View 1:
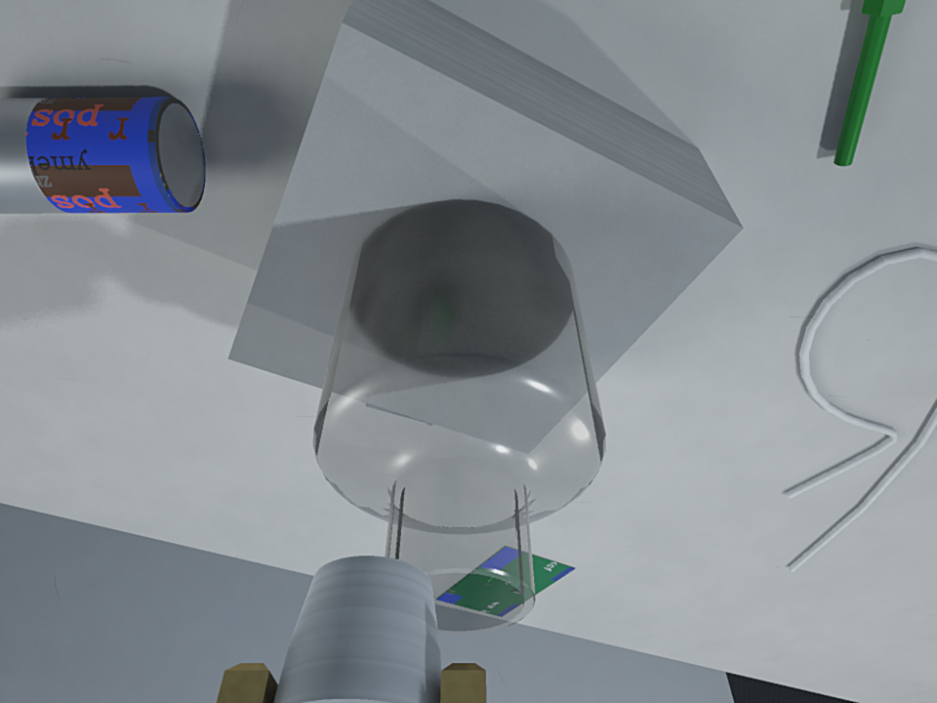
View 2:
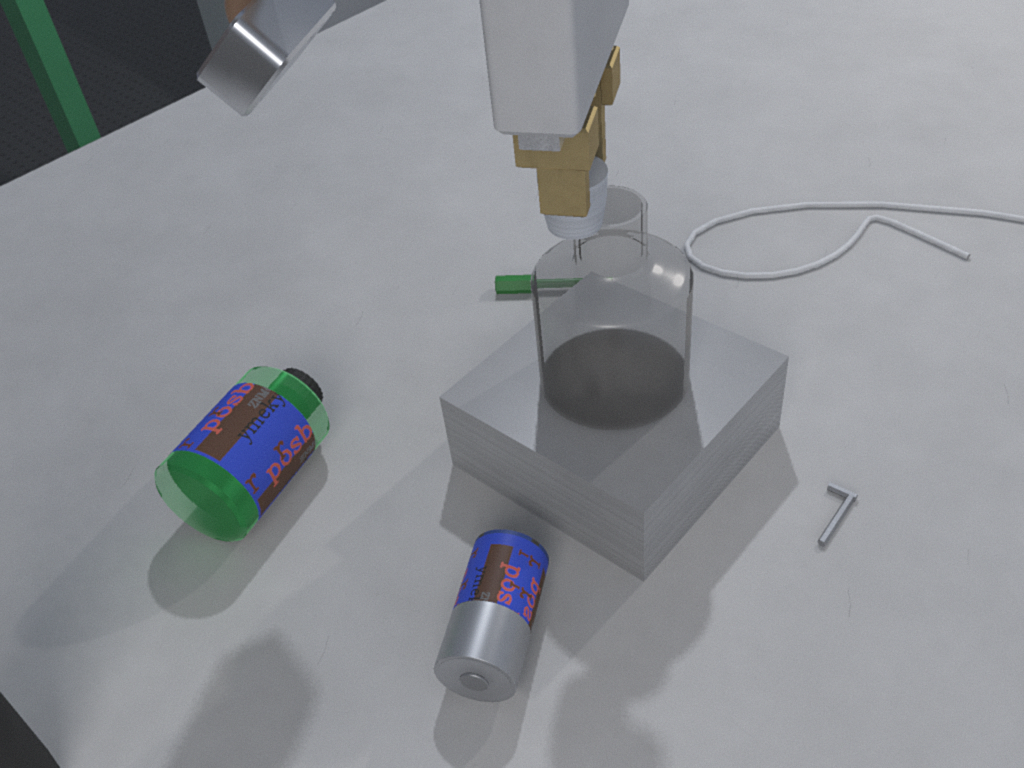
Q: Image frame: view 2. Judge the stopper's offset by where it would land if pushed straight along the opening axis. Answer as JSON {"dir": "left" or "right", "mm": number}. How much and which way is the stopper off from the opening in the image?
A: {"dir": "left", "mm": 14}
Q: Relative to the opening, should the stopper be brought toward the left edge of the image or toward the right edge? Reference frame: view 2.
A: It should be brought toward the right edge.
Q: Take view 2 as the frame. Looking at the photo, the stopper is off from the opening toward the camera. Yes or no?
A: Yes
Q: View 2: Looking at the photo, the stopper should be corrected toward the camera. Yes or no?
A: No
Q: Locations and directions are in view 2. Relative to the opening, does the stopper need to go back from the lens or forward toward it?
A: Back from the lens, 13 mm.
